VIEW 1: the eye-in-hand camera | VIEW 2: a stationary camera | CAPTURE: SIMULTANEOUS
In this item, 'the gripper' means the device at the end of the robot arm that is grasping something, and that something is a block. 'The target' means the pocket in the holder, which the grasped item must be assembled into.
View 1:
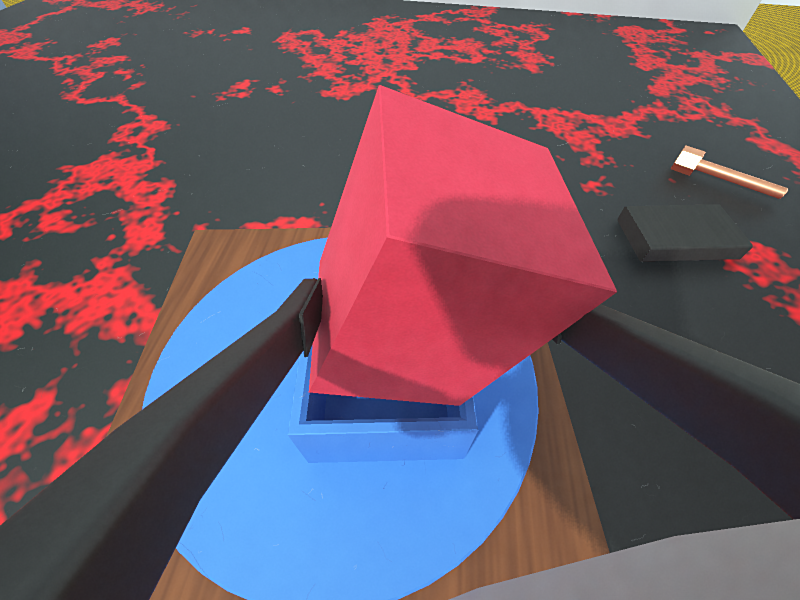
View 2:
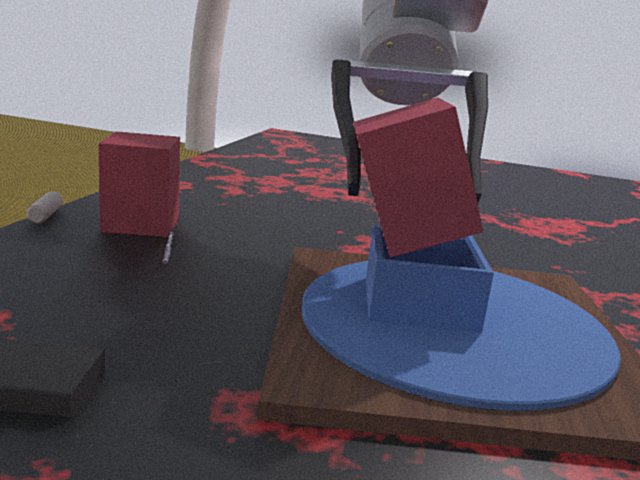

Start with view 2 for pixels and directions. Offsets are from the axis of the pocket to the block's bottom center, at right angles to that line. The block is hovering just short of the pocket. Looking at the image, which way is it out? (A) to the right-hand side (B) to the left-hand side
B
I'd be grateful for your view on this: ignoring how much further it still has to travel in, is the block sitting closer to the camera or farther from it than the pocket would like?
closer
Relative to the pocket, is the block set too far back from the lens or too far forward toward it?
Too far forward toward the lens, 1.9 mm.
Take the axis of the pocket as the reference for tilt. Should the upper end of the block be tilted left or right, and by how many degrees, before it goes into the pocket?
Right, 21.4 degrees
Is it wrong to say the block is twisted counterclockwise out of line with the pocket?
No
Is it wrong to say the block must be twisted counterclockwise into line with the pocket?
Yes
